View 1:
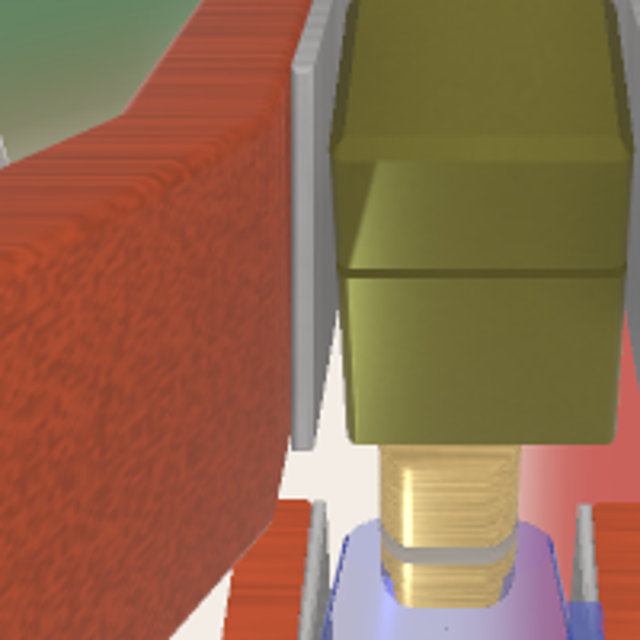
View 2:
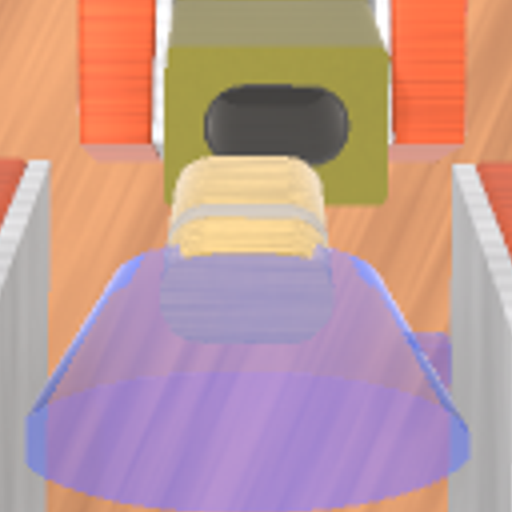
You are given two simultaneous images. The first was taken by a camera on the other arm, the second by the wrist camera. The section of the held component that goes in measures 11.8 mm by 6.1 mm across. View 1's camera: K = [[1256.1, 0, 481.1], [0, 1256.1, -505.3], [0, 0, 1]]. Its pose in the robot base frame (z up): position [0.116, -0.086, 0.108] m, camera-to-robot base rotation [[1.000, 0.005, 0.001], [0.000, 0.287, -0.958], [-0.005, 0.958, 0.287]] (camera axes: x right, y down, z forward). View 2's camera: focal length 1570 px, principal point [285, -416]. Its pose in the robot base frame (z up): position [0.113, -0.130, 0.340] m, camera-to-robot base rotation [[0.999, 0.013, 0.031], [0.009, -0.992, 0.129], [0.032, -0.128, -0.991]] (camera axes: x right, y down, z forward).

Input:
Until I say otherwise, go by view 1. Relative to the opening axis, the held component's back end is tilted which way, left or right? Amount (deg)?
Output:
Left, 1°

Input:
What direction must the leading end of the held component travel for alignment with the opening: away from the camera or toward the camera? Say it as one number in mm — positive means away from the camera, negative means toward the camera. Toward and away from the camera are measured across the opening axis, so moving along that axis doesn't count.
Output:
-1.6

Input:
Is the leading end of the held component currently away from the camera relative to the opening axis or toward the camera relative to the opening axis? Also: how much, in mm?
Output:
Away, 1.6 mm

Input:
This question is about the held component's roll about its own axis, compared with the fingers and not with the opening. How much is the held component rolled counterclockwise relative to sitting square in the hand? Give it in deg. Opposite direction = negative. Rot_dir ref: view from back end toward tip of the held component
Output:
0
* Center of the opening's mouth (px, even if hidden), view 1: [481, 347]
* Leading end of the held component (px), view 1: [450, 426]
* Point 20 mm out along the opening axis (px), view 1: [481, 508]
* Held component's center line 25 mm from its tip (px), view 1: [447, 603]
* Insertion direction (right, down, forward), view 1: [0.00, -0.92, -0.38]
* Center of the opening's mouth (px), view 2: [276, 126]
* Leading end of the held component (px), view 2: [248, 192]
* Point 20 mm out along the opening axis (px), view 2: [284, 210]
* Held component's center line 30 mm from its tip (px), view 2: [245, 374]
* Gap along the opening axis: 11.9 mm
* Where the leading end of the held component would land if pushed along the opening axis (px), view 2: [247, 143]
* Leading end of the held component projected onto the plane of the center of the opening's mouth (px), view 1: [448, 327]

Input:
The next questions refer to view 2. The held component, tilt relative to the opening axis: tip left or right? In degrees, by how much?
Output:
Right, 1°

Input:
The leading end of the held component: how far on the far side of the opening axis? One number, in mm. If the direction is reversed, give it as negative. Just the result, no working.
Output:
1.3
